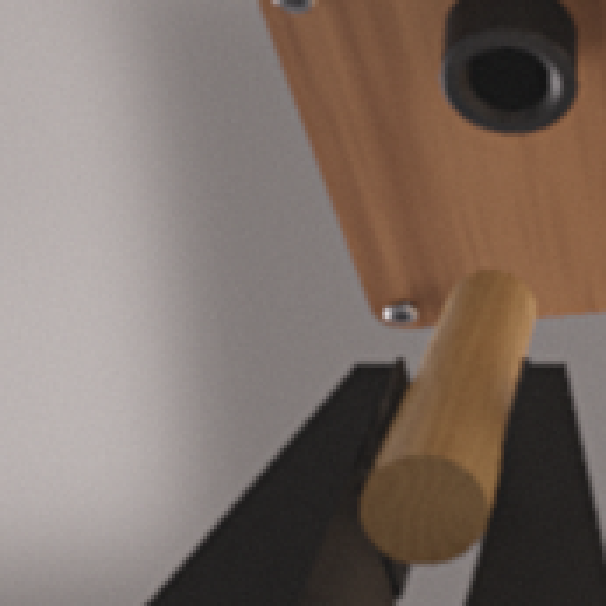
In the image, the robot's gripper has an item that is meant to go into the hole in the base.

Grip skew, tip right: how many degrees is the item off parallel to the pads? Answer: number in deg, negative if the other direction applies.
-7
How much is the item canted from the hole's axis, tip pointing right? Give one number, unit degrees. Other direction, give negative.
5
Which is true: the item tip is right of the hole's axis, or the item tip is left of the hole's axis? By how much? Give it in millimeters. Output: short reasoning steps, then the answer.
Tip at (492, 310), hole at (510, 84)
Gap along the axis ≈ 43.1 mm
Pushed straight in, it lands at (501, 85)
Its miss has a component of 8.5 px left
Scale that way ≈ 7.22 px/mm
Offset = 8.5 / 7.22 = 1.2 mm
Answer: left, 1.2 mm
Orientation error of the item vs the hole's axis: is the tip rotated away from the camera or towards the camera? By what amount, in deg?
away, 29 degrees
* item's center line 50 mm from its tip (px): (428, 499)
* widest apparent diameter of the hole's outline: 85 px
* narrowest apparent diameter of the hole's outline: 65 px
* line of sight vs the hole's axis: 38 degrees
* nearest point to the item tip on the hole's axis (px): (502, 309)
